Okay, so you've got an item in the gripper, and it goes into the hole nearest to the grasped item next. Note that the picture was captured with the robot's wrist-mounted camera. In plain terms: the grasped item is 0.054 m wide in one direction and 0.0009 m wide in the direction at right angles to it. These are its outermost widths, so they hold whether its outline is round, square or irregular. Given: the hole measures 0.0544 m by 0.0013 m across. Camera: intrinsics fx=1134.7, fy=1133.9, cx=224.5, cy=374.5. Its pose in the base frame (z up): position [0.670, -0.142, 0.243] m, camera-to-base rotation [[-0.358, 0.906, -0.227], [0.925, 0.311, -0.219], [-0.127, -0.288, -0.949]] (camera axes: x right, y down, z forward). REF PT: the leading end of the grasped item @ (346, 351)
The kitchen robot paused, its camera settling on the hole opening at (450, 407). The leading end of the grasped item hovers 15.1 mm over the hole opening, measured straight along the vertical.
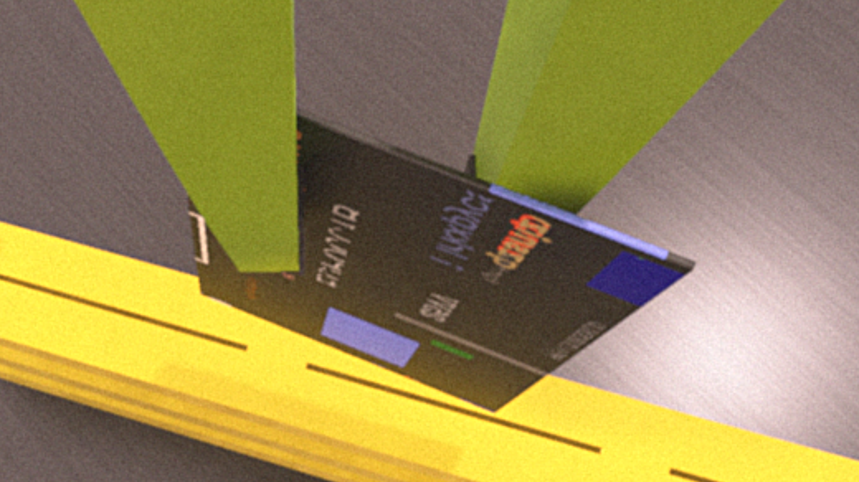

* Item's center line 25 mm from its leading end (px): (361, 315)
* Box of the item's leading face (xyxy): [207, 293, 488, 410]
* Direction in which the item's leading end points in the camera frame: [0.01, 0.19, 0.98]
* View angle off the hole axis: 16°
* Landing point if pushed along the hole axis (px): (348, 376)
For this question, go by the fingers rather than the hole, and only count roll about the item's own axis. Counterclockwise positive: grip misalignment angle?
-23°
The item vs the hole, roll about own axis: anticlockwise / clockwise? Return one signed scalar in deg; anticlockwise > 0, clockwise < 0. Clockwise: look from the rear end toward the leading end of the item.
-4
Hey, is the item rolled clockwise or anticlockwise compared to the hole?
Clockwise
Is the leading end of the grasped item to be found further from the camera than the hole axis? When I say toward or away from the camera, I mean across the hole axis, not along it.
Yes
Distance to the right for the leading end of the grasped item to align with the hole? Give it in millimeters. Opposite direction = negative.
18.6
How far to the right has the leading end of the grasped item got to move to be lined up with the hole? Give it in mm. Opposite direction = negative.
18.6
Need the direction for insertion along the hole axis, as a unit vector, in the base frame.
[0.00, 0.00, -1.00]
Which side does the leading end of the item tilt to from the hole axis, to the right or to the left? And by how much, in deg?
7° left
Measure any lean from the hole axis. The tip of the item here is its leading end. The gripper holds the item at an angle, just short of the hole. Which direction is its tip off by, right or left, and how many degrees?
Left, 7 degrees
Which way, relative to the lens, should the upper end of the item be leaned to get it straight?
Away from the lens
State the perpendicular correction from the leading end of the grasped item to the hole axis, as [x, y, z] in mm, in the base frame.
[-0.5, 19.1, 0.0]
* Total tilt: 9°
